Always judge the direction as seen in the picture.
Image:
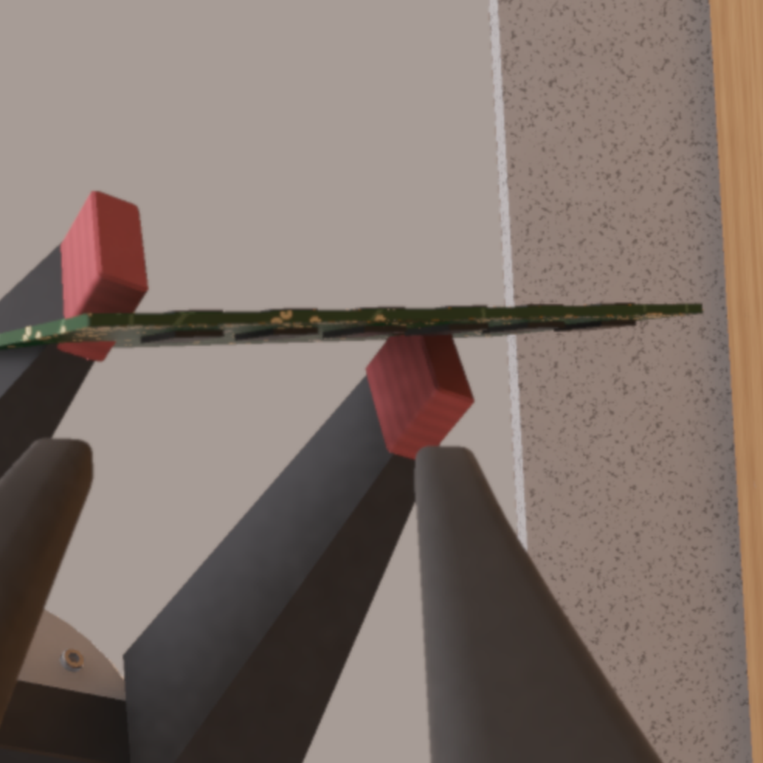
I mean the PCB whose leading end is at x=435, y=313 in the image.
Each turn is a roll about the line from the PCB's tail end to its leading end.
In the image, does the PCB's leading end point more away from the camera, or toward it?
toward
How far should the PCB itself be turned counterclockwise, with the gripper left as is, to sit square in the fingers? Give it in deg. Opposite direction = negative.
-18
